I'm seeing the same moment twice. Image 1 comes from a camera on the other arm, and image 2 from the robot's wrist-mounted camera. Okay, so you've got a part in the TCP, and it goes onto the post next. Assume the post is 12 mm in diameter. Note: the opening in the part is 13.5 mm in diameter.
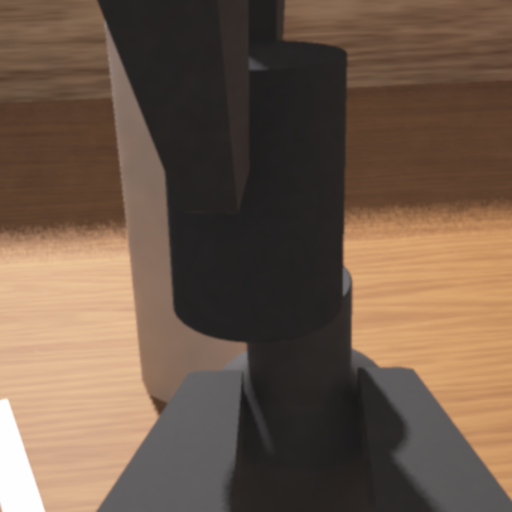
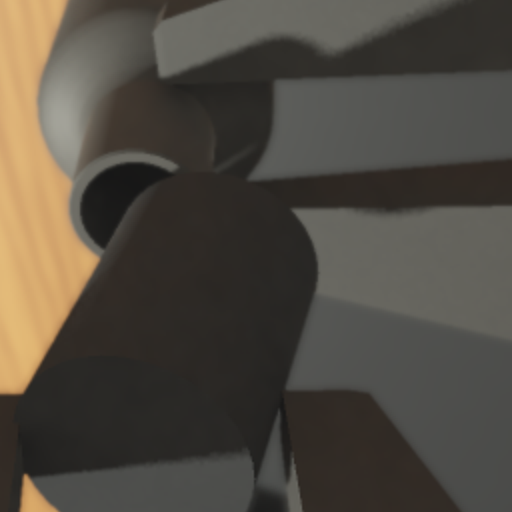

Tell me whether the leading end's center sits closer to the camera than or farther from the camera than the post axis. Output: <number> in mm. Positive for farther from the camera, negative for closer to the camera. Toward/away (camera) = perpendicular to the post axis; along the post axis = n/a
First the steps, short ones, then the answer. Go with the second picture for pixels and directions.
The second picture: leading end at (217, 259), post at (137, 212)
The first picture: leading end at (257, 303), post at (296, 280)
Let g be the gap along the axis, d the offset away from the second picture's camera, and s the offset to the right in the second picture
s ≈ 7.0 mm
In the second picture it looks 2.7 mm out along the axis: 0.53 g + 0.85 d - 0.05 s = 2.7
In the first picture it looks -2.2 mm out along the axis: 0.81 g + 0.13 d - 0.57 s = -2.2
Solving: g = 1.8 mm, d = 2.5 mm
So: 2.5
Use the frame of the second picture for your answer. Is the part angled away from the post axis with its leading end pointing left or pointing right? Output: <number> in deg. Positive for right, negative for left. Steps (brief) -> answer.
Leading end at (217, 259)
20 mm back along its center line: (150, 411)
If it were straight, that would be at (207, 418)
The difference has a component of 57.1 px left
At about 14.31 px/mm, that's 57.1 / 14.31 = 4.0 mm
Its back end leans asin(4.0 / 20) = 12° that way, so its leading end points right
So: 12
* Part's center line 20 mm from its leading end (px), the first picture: (253, 107)
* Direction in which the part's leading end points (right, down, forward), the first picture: [0.02, 0.93, 0.36]
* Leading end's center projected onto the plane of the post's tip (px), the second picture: (217, 247)
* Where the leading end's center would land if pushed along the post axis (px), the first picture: (258, 317)
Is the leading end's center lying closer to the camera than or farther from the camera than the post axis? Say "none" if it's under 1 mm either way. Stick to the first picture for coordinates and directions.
Closer
